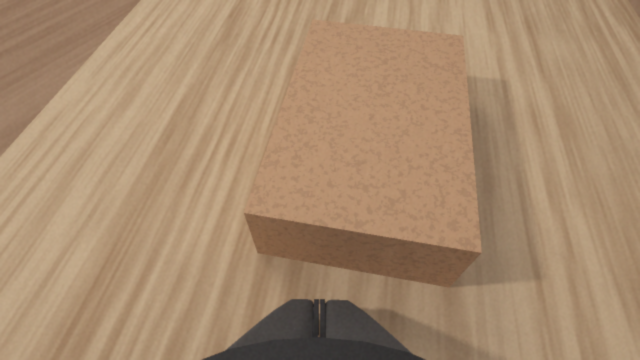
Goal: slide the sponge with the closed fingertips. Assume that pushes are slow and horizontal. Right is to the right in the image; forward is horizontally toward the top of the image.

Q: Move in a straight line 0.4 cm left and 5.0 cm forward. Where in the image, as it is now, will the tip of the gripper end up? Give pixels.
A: (309, 185)

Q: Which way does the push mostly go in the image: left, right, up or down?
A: up

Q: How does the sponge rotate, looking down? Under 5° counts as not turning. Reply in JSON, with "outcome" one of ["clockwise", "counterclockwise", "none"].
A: {"outcome": "clockwise"}
